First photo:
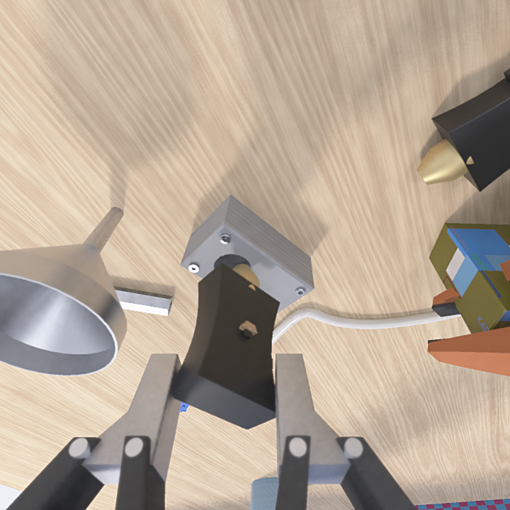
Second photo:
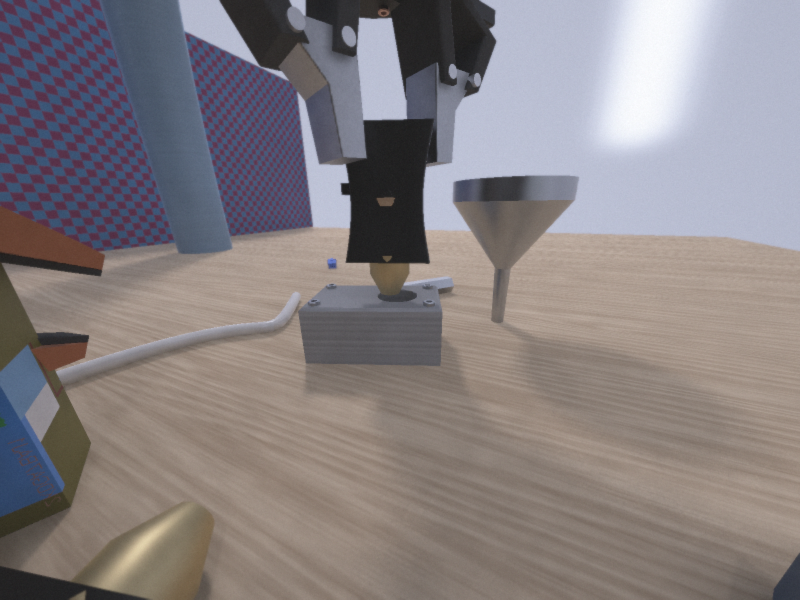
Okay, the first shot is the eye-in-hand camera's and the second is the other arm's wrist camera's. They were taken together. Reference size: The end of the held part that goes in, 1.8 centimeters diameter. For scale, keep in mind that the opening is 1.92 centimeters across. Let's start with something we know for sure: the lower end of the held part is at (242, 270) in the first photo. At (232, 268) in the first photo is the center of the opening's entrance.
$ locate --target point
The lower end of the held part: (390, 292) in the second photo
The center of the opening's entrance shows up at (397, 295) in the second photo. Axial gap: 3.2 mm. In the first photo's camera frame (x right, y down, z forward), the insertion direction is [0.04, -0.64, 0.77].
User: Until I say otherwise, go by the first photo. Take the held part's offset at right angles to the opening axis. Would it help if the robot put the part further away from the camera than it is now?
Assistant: Yes
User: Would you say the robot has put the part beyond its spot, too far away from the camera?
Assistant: No
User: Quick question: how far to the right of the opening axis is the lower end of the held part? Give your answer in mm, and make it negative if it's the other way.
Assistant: 5.3
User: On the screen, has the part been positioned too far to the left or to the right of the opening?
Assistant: It has been positioned too far to the right.
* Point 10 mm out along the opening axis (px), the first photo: (230, 282)
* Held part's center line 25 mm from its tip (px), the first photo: (237, 308)
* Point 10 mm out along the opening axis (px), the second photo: (396, 275)
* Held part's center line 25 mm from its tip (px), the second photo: (389, 237)
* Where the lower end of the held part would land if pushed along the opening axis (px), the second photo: (390, 298)
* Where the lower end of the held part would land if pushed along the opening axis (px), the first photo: (243, 266)
